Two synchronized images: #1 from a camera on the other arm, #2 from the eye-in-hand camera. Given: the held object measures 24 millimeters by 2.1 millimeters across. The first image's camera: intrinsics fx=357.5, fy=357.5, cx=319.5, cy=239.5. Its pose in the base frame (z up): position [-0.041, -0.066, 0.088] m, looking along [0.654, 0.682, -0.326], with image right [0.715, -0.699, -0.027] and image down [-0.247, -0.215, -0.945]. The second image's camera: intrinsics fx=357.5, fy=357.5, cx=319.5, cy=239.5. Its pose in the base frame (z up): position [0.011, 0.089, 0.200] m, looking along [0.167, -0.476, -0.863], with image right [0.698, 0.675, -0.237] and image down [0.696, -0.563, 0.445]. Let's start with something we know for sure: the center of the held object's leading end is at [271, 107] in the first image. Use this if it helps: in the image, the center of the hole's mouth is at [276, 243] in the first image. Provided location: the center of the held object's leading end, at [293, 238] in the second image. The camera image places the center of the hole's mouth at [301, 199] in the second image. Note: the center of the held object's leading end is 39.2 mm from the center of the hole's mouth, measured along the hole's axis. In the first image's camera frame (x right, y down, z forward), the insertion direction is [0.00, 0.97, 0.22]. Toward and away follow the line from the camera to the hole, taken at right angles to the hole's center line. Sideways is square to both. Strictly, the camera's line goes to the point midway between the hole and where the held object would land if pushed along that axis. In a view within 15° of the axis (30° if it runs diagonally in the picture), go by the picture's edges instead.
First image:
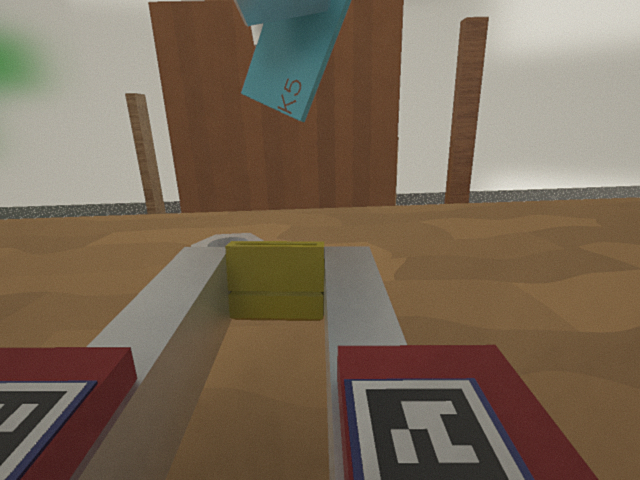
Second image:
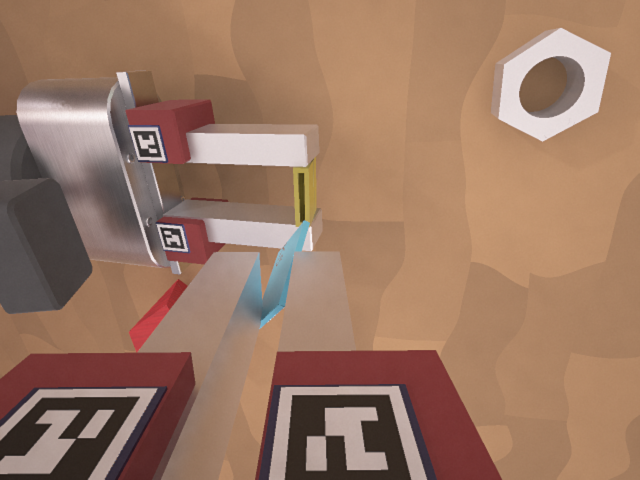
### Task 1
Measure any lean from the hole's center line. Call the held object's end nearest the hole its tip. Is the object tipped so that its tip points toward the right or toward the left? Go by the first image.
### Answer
Its tip points toward the left.

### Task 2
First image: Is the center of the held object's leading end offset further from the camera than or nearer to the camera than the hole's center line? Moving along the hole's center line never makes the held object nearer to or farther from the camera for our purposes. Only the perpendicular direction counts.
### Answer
further

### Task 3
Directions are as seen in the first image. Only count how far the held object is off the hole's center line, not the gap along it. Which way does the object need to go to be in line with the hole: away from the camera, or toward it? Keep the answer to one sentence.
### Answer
It needs to go toward the camera.

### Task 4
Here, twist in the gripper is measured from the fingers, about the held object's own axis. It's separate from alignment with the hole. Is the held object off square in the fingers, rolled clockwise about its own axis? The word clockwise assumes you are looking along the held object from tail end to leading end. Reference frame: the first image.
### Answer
yes

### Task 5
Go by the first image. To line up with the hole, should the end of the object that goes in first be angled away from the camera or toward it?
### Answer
toward

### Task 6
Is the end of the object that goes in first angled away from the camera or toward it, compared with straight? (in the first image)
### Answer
away

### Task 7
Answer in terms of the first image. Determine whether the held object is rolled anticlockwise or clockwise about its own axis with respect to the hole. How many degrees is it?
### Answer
32° clockwise

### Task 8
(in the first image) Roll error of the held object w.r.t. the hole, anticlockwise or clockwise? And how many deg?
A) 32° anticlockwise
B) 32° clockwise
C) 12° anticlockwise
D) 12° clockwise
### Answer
B
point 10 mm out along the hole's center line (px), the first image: [275, 210]
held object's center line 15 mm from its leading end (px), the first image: [290, 53]
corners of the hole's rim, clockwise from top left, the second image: [298, 173], [303, 173], [305, 223], [299, 222]
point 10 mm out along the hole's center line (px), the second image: [297, 207]
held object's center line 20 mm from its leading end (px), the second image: [278, 285]
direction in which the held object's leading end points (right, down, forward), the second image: [0.20, -0.77, 0.60]
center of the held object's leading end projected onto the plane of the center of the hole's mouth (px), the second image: [310, 197]
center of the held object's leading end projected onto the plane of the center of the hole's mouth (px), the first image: [275, 240]

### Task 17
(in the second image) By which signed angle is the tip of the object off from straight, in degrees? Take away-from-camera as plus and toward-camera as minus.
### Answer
-23°

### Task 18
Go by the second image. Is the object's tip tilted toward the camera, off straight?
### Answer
Yes.
